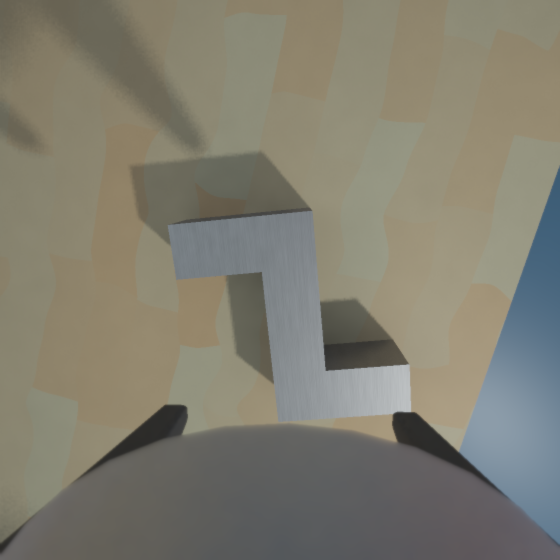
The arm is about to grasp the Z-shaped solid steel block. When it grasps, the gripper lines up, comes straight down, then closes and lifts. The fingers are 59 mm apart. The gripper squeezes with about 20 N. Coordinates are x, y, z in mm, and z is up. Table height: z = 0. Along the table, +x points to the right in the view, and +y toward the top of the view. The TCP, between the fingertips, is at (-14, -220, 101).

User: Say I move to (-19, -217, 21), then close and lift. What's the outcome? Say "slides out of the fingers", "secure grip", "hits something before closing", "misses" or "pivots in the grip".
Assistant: secure grip
